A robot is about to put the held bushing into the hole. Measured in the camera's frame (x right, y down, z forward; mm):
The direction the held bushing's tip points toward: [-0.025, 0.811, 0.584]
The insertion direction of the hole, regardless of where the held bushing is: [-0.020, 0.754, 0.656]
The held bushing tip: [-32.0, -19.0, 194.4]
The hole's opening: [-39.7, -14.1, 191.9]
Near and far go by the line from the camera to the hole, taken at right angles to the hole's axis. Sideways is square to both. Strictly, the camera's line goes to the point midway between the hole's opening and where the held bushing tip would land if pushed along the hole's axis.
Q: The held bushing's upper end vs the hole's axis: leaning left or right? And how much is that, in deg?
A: 1° right
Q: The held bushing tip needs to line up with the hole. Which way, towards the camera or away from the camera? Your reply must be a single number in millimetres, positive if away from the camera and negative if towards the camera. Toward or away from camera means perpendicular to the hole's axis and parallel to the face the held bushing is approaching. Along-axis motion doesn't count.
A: -3.4
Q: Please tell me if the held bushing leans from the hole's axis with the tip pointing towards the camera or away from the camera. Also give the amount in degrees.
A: 5° towards
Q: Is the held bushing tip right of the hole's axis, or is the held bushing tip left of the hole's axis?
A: Right
